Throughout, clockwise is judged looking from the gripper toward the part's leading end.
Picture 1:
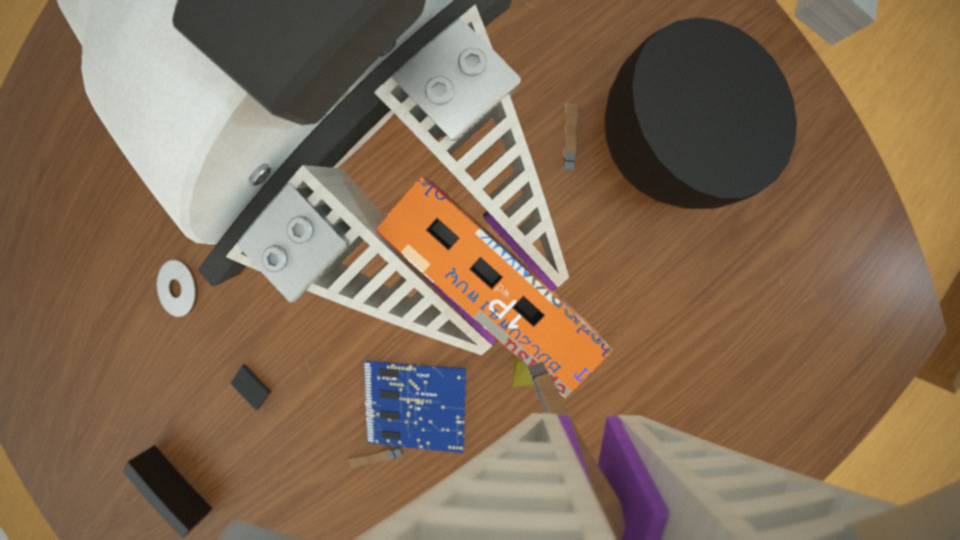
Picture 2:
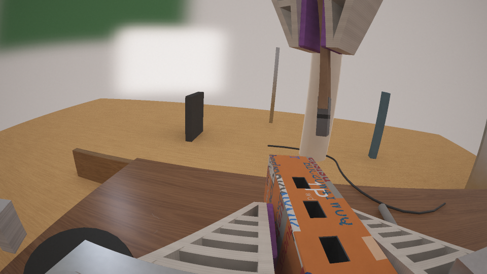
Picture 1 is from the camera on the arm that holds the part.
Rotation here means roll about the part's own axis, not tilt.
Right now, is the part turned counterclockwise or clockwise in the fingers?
Counterclockwise

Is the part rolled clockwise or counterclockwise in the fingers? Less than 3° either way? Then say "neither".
Counterclockwise
